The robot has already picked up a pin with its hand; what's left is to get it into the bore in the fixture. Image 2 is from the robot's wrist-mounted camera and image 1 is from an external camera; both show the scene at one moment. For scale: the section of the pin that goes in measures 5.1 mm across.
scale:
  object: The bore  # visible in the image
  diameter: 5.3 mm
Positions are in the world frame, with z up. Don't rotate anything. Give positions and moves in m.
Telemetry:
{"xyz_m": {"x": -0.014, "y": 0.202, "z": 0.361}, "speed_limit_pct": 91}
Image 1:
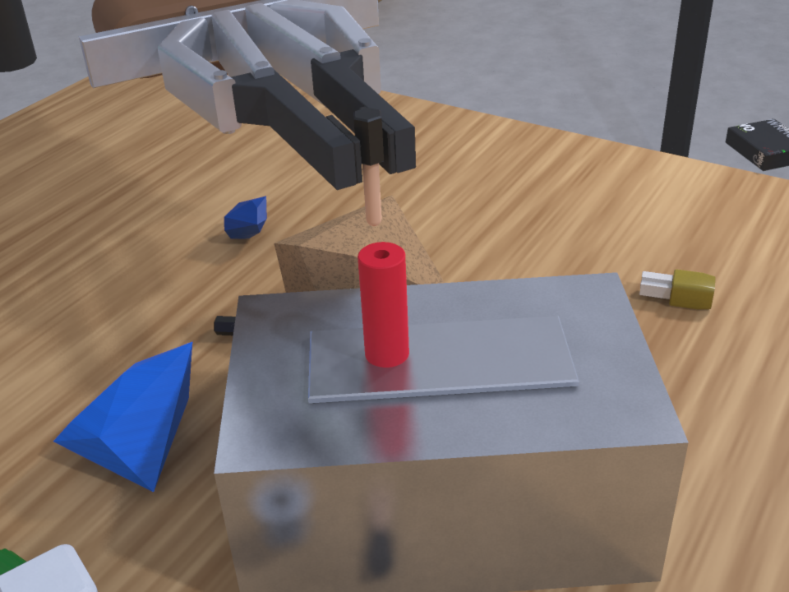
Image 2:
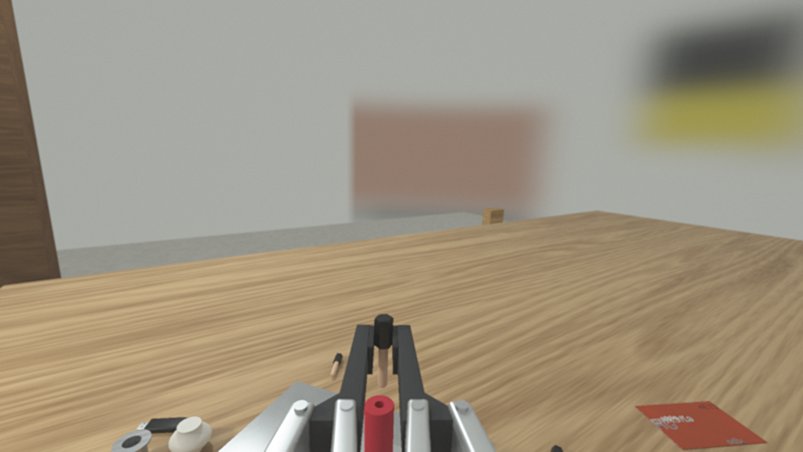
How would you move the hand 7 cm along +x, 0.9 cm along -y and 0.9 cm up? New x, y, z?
{"x": 0.056, "y": 0.193, "z": 0.370}

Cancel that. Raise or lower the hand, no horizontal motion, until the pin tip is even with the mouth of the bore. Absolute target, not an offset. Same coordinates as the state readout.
{"x": -0.014, "y": 0.202, "z": 0.350}
